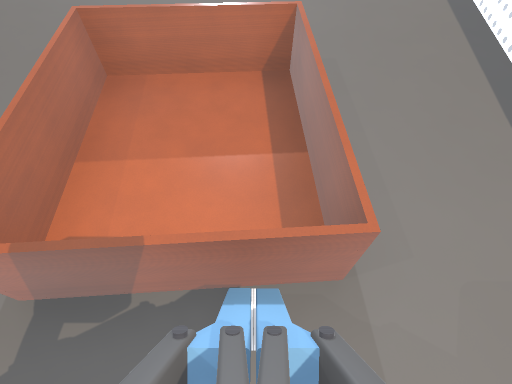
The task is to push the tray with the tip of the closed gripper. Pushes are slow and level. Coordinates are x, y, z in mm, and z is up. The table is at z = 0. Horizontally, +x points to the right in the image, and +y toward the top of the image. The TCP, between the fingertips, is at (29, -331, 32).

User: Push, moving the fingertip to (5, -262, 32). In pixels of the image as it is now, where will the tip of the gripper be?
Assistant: (209, 178)

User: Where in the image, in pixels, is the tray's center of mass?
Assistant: (189, 133)

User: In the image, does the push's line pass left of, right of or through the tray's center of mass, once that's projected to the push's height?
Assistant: Through it

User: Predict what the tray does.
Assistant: It slides along with almost no turn.
